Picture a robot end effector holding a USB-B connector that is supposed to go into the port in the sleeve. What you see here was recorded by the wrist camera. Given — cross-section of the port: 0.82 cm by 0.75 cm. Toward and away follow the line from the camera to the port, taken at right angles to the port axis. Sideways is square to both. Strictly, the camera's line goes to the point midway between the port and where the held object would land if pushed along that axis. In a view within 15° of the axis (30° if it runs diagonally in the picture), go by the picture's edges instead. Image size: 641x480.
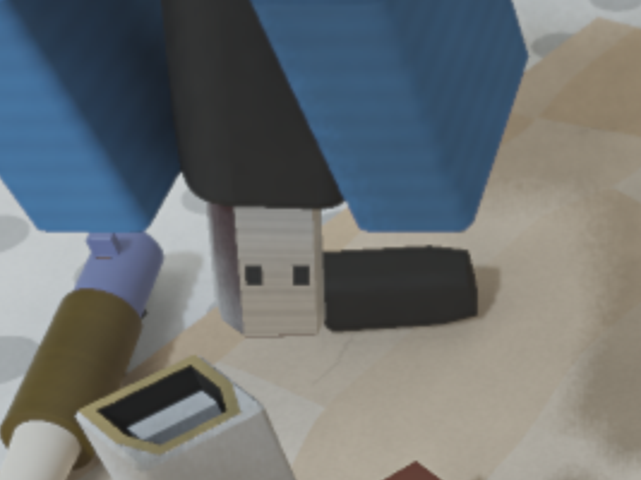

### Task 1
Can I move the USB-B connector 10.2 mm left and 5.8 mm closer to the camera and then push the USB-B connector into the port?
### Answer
No. Tilt the USB-B connector's back end 16 degrees left and 6 degrees closer to the camera, pivoting on its tip. Turn it 22 degrees counterclockwise, as seen from its back end. Then make that move, and slide it straight in.
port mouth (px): [169, 407]
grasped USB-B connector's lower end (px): [273, 318]
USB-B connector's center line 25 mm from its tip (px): [254, 16]
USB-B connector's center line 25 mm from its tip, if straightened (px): [158, 33]
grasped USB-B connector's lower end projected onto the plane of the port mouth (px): [279, 332]
